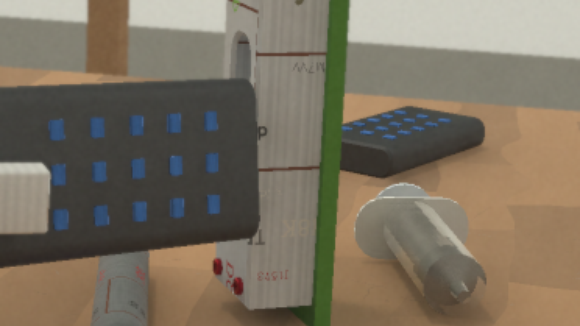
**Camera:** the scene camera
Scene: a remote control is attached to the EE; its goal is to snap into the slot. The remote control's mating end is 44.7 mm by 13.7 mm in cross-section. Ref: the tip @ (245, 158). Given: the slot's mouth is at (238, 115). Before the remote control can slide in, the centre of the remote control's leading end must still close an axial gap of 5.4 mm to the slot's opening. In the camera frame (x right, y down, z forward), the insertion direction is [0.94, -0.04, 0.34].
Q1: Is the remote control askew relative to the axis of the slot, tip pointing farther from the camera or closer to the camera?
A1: Farther
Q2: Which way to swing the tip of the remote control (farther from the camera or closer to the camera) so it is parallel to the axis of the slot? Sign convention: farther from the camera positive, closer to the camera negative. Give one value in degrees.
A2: -19.2
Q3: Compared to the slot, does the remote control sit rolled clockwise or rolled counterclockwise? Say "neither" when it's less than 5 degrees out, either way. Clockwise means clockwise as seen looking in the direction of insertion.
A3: Counterclockwise
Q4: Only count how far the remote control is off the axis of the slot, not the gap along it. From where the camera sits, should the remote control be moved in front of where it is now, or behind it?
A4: behind
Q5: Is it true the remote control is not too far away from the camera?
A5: Yes
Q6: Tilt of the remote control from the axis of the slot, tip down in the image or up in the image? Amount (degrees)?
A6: 1.6 degrees up
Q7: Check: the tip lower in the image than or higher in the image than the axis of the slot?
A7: Lower
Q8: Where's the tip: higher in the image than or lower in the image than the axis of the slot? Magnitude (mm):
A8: 12.3 mm lower
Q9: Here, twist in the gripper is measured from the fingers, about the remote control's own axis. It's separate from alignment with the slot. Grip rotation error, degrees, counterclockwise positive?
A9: +11.8°
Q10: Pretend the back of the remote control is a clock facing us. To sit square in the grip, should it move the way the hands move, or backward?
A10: It should move the way the hands move, 11.8°.
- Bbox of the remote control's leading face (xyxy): [231, 82, 259, 233]
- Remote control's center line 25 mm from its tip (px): (172, 163)
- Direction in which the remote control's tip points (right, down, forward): [0.77, -0.07, 0.63]
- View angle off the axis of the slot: 71.1 degrees
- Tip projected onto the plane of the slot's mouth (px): (263, 157)
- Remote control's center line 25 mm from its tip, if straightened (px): (158, 161)
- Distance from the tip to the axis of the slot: 24.0 mm
